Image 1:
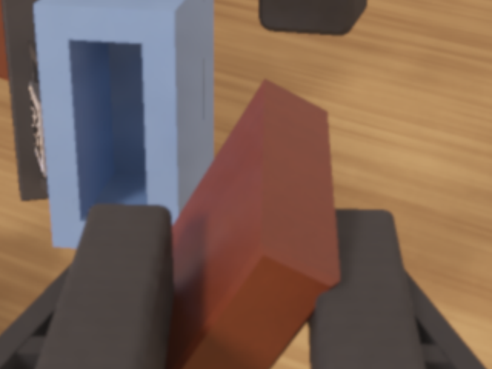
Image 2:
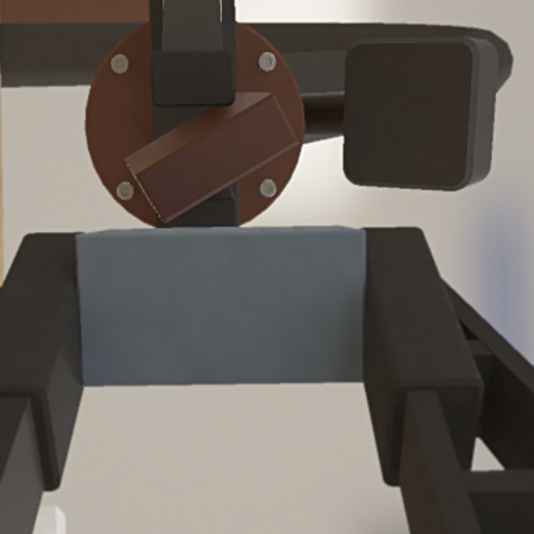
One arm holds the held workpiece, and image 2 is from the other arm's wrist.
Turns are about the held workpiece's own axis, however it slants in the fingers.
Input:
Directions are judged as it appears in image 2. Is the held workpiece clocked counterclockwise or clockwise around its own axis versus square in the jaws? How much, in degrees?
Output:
counterclockwise, 29 degrees
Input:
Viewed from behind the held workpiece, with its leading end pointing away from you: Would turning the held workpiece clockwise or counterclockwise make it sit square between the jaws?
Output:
counterclockwise
